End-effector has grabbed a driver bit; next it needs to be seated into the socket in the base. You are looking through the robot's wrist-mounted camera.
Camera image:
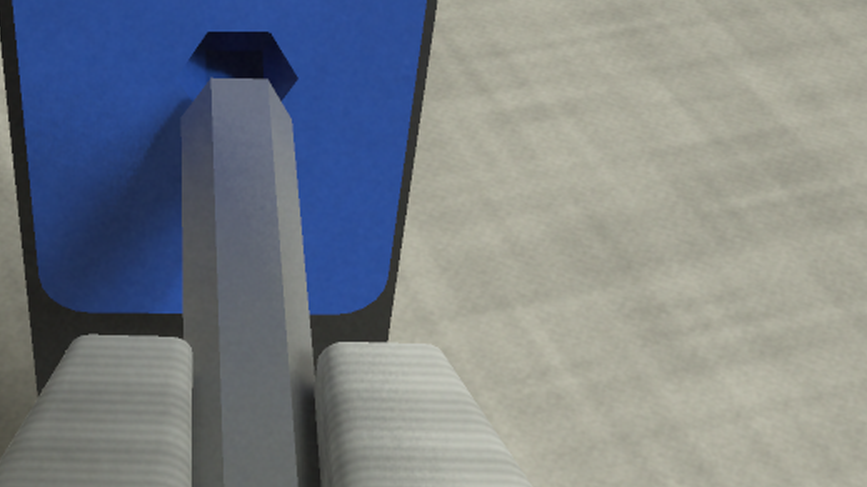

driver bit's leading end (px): [236, 114]
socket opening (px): [237, 78]
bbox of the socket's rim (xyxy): [180, 31, 295, 122]
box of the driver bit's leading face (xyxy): [184, 73, 288, 152]
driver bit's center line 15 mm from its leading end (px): [246, 314]
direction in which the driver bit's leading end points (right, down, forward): [-0.01, -0.76, 0.65]
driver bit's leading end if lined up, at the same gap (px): [238, 104]
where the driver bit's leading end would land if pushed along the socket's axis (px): [235, 87]
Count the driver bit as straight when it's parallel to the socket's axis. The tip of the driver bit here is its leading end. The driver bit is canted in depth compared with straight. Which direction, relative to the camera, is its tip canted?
Toward the camera
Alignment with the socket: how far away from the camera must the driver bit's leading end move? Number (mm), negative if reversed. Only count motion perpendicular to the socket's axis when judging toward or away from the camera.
-0.6
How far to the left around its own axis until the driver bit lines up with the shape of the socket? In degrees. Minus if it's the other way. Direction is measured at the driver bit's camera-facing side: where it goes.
2
